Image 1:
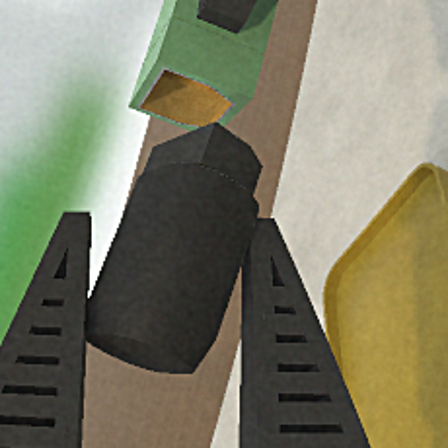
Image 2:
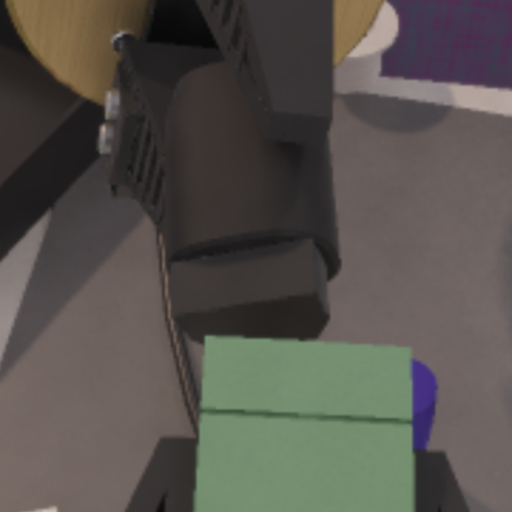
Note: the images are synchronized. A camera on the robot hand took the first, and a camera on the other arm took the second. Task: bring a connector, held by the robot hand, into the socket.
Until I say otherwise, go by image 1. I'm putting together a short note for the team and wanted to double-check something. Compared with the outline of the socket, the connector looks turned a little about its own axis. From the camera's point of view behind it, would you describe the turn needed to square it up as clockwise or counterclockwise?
Counterclockwise
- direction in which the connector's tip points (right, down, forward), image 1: [0.37, -0.88, 0.32]
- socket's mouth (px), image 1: [186, 102]

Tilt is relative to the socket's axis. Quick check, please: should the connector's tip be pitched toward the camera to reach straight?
Yes

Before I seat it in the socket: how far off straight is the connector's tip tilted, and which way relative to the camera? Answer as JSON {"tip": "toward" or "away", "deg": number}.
{"tip": "away", "deg": 5}
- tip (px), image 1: [211, 153]
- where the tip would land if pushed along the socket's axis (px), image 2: [254, 396]
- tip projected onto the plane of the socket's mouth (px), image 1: [225, 104]
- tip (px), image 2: [257, 326]
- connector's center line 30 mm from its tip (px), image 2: [247, 139]
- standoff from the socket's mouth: 10.1 mm
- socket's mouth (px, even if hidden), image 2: [302, 376]
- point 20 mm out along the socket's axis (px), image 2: [305, 241]

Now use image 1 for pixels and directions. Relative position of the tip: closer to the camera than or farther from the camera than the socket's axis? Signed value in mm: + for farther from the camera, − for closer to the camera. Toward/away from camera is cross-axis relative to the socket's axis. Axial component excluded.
-4.5

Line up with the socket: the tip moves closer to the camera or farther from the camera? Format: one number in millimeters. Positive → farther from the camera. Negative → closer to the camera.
4.5

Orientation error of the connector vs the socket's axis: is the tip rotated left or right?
right
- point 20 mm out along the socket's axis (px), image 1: [156, 199]
